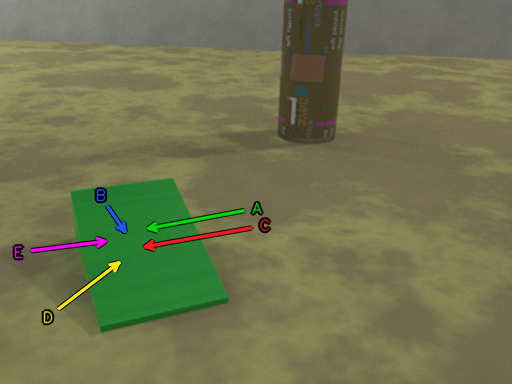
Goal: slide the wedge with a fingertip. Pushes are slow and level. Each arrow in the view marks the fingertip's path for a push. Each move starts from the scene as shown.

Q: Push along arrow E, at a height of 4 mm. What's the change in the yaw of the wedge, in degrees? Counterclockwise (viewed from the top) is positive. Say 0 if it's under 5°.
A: -11

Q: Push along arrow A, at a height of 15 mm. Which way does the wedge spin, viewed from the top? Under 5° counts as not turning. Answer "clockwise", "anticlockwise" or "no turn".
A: no turn

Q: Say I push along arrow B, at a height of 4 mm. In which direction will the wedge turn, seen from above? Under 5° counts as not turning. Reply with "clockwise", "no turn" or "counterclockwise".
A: no turn
